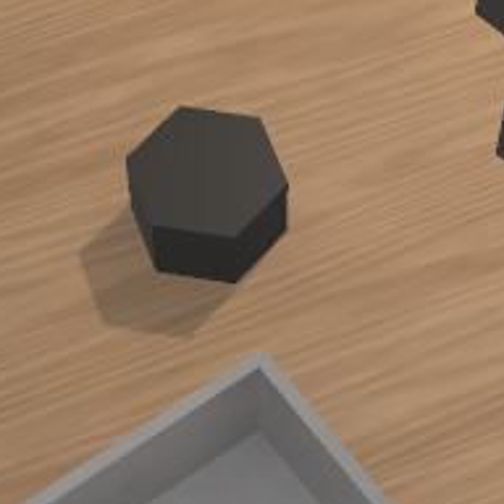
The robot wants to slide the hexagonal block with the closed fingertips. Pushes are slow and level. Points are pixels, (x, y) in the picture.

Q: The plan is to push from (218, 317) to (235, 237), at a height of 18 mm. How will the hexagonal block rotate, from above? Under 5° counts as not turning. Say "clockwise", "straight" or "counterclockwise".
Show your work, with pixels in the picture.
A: In the picture, it goes mostly up.
The center of mass is at (207, 195).
The push's line passes right of the center of mass.
Pushing up, right of the center of mass, turns it counterclockwise.
Answer: counterclockwise
